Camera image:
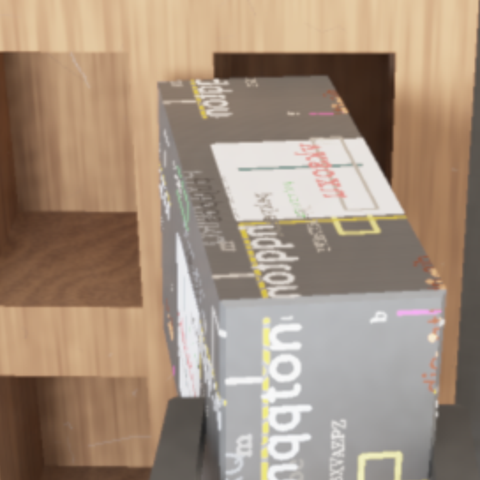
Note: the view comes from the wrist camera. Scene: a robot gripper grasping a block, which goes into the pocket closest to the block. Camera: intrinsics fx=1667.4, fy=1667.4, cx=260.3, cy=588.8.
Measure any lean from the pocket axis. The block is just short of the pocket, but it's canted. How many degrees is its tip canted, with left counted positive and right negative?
+10.5°
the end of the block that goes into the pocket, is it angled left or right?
left
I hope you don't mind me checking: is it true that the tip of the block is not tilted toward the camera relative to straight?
Yes
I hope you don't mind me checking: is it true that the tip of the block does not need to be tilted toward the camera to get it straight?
No
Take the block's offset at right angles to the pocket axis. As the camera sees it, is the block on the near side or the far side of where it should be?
the far side
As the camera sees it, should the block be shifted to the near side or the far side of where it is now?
the near side
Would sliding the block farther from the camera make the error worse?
Yes
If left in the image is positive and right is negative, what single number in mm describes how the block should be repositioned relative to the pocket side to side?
-8.2 mm
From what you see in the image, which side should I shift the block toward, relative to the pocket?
The right
